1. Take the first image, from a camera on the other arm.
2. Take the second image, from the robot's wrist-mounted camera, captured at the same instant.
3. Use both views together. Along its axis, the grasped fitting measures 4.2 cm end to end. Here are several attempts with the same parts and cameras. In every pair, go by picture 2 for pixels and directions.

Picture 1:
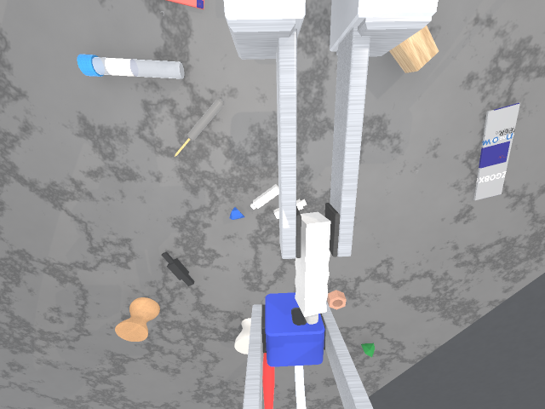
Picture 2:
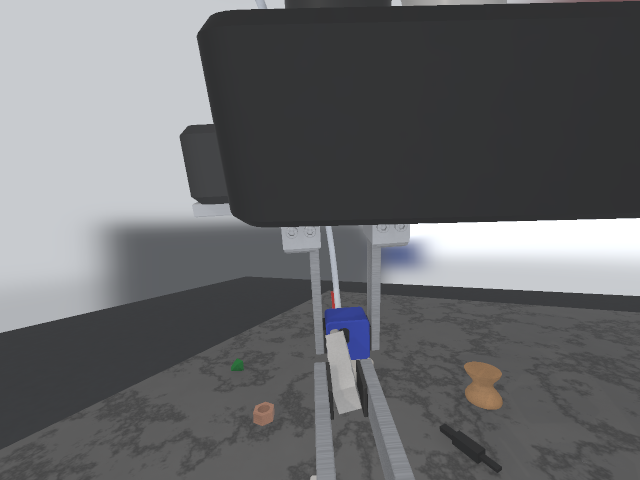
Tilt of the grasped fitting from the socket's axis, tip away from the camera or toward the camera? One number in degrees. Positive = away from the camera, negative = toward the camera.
0

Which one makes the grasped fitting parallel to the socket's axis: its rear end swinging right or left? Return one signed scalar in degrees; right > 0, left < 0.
0

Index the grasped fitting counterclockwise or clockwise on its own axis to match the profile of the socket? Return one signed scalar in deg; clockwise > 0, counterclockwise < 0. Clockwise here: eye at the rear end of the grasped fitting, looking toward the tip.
+12

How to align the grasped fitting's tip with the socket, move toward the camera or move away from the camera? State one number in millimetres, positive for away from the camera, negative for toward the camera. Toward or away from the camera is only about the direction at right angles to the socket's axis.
+1.3

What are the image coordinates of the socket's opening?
(343, 336)

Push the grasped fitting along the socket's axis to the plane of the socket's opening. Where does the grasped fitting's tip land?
(335, 335)

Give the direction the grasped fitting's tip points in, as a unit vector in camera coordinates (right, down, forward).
[-0.04, -0.18, 0.98]

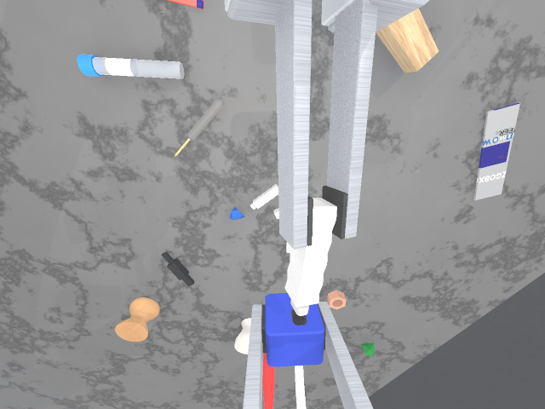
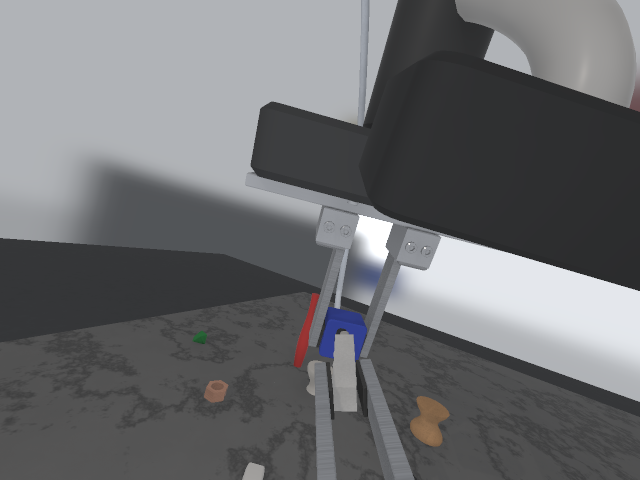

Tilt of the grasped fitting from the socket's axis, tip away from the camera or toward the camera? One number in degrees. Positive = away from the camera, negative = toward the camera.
+4

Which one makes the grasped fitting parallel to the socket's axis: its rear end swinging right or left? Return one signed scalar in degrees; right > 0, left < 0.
+7

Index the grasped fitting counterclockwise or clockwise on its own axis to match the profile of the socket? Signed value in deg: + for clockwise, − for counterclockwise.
+18

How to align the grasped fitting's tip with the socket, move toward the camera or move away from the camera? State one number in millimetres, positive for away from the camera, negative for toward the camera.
+2.5

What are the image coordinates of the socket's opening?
(340, 336)

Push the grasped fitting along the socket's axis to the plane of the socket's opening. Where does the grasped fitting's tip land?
(343, 331)

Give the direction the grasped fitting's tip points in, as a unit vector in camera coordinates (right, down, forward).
[0.09, -0.14, 0.99]

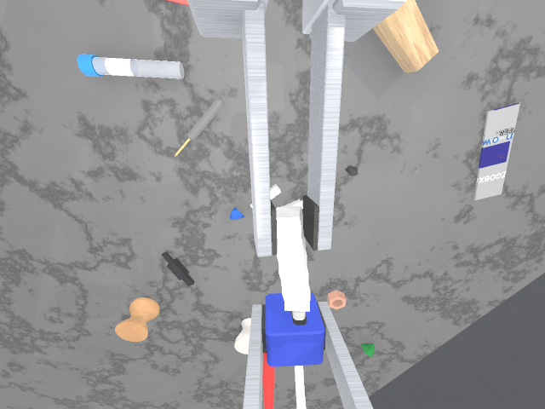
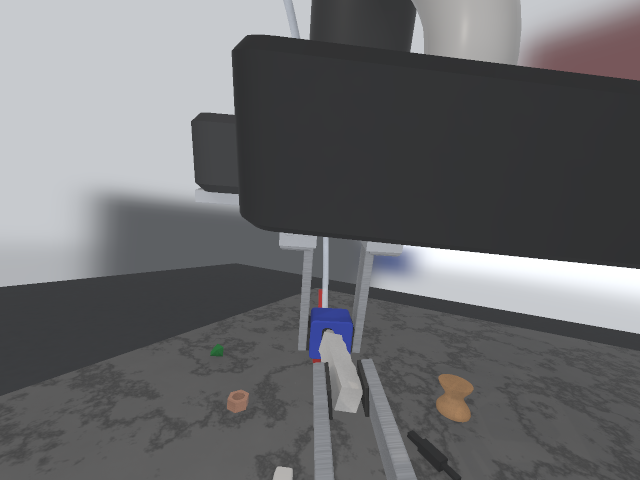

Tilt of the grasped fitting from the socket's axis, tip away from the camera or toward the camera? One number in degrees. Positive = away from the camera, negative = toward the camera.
0

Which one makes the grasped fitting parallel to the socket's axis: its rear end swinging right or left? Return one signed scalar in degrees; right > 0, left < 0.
-6

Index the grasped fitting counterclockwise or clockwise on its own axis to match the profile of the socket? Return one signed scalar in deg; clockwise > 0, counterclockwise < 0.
-12

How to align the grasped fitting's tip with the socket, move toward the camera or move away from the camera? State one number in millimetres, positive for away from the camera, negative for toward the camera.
+2.0

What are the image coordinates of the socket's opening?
(327, 335)

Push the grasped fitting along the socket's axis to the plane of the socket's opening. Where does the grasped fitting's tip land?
(327, 332)

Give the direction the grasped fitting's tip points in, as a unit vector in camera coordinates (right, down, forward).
[-0.15, -0.17, 0.97]

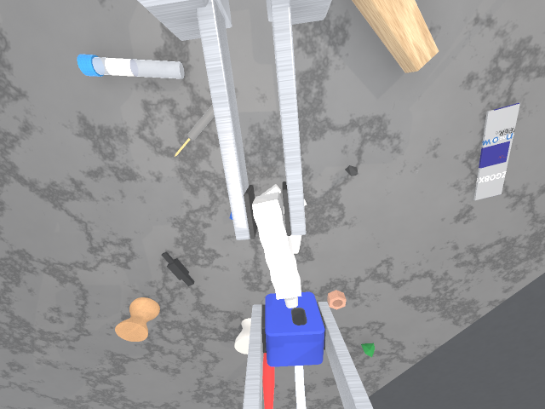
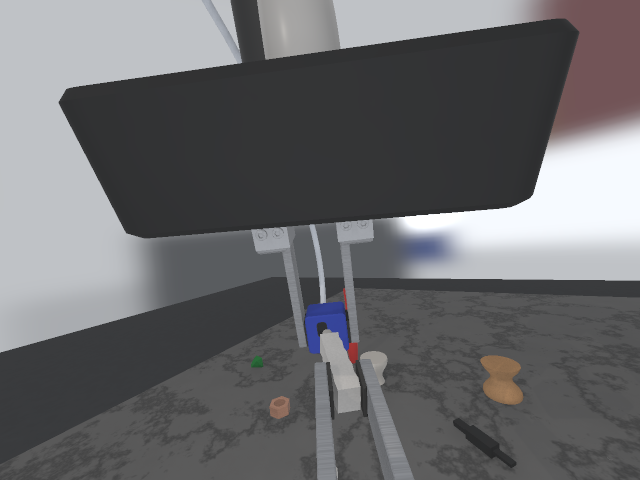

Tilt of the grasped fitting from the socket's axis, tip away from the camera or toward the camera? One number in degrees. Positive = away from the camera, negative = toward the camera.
+1

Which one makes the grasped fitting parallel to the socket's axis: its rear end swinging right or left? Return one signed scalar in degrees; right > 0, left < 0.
-12

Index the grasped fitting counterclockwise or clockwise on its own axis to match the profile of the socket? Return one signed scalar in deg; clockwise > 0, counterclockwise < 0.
-6

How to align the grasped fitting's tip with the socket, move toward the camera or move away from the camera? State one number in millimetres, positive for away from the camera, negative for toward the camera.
+1.3

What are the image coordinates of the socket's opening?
(322, 329)

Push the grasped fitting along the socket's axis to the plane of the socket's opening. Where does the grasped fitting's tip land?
(327, 327)

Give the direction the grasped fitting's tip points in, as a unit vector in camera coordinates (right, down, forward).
[-0.16, -0.18, 0.97]
